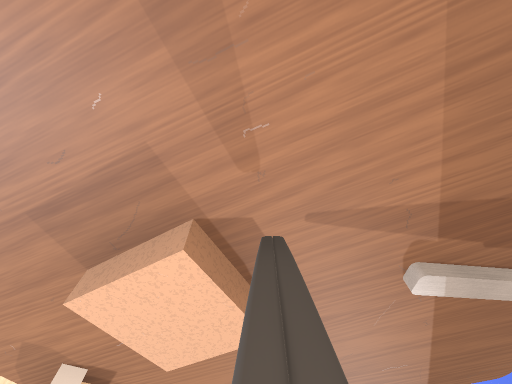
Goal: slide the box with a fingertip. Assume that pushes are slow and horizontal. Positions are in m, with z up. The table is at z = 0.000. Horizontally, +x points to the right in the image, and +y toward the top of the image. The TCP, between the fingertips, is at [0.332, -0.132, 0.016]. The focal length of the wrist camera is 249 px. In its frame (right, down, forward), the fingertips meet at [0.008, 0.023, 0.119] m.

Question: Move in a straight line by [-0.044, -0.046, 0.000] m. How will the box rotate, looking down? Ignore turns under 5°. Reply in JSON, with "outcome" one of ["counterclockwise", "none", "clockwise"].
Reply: {"outcome": "none"}

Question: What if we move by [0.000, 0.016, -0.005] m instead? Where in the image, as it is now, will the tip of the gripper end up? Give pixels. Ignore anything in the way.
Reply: [272, 204]
